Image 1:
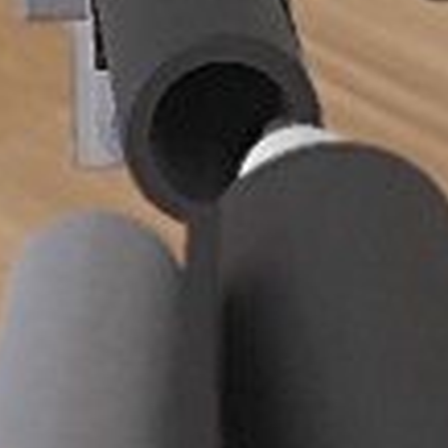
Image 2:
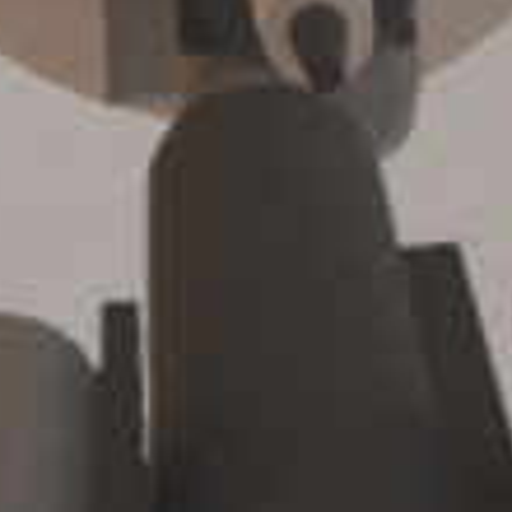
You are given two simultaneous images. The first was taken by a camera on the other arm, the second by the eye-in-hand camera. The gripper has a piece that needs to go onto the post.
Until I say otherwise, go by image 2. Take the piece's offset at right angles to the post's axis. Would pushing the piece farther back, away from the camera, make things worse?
Yes

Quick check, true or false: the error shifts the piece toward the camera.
False

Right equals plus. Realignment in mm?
3.7 mm
